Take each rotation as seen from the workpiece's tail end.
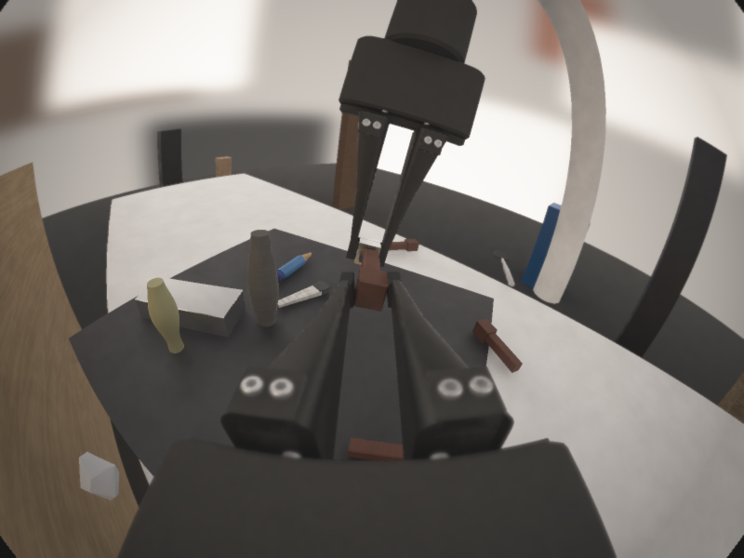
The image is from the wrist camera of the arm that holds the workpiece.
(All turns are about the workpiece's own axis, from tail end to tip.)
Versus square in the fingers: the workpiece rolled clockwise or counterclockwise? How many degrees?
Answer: Clockwise, 14 degrees

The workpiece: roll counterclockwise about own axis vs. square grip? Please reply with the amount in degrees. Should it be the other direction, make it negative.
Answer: -14
